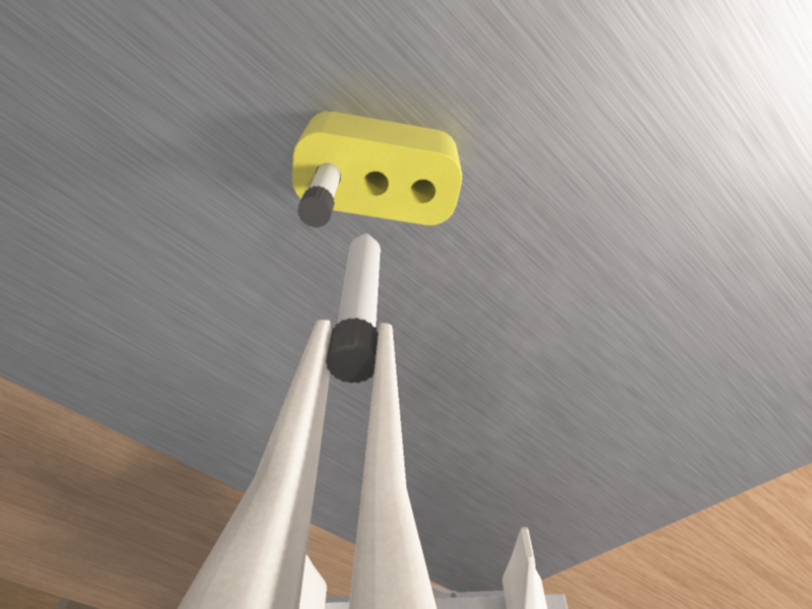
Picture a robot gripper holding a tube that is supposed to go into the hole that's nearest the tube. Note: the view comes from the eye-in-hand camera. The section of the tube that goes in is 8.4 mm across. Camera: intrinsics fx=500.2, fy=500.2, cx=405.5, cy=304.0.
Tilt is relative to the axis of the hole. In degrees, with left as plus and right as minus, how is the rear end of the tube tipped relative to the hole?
-2°
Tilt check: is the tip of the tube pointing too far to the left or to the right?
left
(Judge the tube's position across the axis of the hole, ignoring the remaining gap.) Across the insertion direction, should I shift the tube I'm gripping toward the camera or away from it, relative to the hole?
I should shift it away from the camera.
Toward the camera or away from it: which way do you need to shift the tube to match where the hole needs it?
Away
